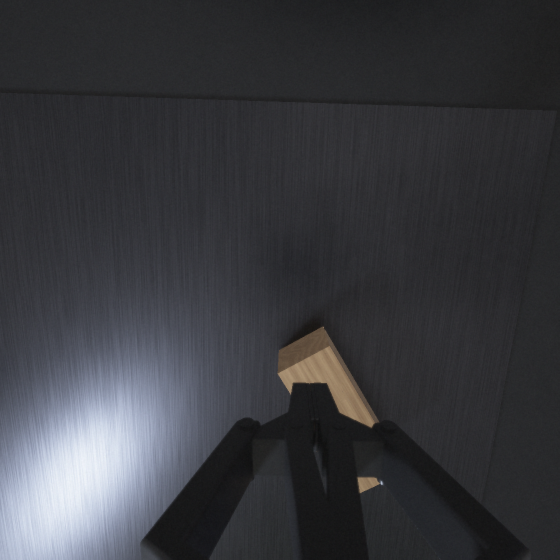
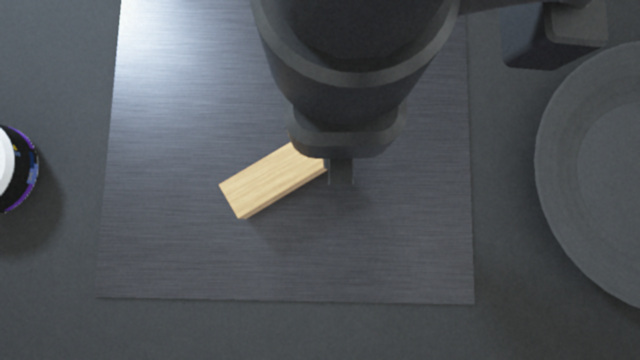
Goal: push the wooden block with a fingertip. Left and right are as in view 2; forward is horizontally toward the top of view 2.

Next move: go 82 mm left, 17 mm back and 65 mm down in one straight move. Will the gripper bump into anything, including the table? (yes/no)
yes
